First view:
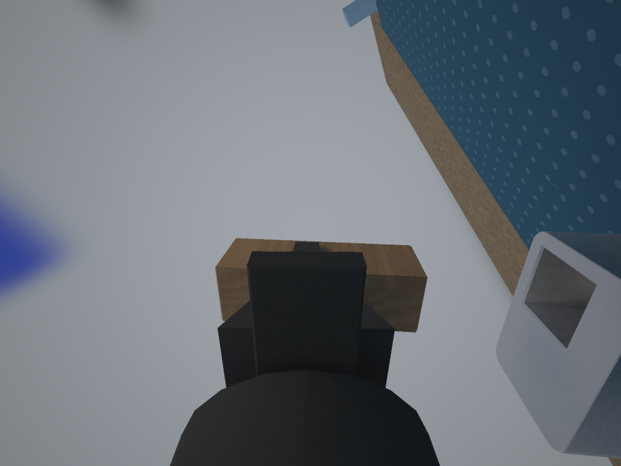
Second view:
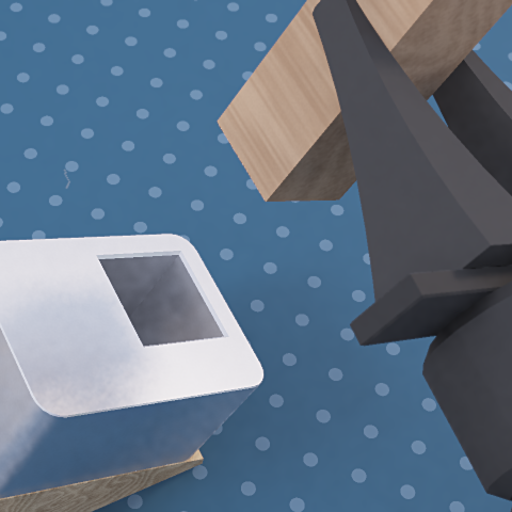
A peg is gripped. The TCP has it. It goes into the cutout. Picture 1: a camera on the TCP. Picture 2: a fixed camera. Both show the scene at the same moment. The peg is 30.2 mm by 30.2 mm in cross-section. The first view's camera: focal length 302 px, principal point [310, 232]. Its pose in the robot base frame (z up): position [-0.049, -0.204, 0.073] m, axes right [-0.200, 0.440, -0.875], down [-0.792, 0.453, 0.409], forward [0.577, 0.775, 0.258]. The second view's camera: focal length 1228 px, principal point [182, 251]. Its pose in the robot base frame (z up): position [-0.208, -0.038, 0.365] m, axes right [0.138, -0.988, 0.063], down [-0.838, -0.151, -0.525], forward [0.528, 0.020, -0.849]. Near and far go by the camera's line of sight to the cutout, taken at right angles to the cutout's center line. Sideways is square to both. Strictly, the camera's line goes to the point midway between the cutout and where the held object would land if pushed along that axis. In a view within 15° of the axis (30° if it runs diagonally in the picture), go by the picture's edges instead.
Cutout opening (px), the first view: [552, 295]
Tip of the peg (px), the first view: [414, 286]
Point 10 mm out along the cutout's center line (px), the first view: [530, 293]
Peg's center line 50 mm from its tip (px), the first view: [312, 281]
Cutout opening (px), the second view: [163, 296]
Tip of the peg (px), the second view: [277, 163]
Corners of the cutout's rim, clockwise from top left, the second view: [99, 257], [180, 252], [225, 334], [144, 344]
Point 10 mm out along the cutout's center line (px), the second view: [178, 277]
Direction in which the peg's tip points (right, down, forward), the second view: [-0.49, 0.62, 0.61]
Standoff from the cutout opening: 65.4 mm
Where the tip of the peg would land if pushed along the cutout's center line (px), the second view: [167, 298]
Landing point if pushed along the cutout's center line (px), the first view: [554, 294]
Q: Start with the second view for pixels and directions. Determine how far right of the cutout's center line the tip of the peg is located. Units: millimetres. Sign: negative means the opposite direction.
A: 1.5
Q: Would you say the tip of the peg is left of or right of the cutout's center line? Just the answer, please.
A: Right
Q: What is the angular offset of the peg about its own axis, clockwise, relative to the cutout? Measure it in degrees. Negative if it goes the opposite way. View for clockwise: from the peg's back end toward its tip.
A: 0
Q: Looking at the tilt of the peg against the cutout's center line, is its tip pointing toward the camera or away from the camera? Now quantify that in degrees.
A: 0°
